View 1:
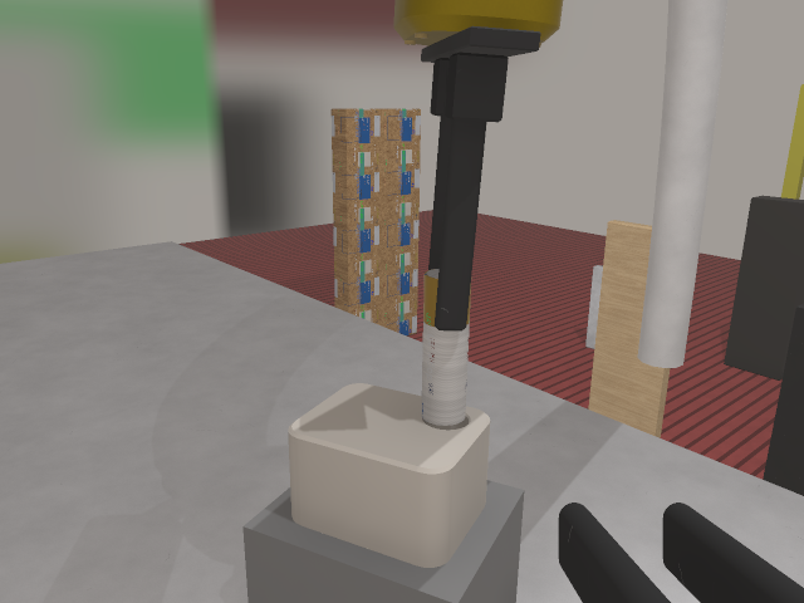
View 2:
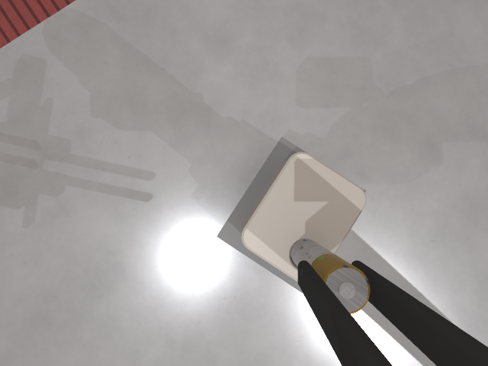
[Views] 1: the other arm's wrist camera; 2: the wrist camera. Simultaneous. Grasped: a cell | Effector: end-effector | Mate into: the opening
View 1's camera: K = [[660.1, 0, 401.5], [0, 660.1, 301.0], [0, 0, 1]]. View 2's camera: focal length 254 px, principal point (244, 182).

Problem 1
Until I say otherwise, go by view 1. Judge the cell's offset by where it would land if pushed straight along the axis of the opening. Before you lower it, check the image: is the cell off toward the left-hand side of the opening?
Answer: Yes
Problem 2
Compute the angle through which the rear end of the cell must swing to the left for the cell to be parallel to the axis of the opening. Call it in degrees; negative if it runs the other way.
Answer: 0
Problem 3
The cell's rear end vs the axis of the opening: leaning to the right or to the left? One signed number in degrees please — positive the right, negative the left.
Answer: 0
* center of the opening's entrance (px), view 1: (446, 418)
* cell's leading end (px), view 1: (443, 415)
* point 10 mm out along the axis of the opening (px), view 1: (446, 399)
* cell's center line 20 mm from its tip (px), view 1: (444, 377)
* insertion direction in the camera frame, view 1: [-0.01, 0.96, 0.29]
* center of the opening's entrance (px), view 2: (305, 255)
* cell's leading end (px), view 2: (305, 253)
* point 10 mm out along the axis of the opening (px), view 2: (308, 258)
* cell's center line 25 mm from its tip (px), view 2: (316, 262)
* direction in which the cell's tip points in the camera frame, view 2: [-0.01, 0.05, 1.00]
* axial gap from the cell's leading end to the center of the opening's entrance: 1.2 mm
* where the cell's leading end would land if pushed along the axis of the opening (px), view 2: (305, 253)
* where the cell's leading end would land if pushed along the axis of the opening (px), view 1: (443, 418)
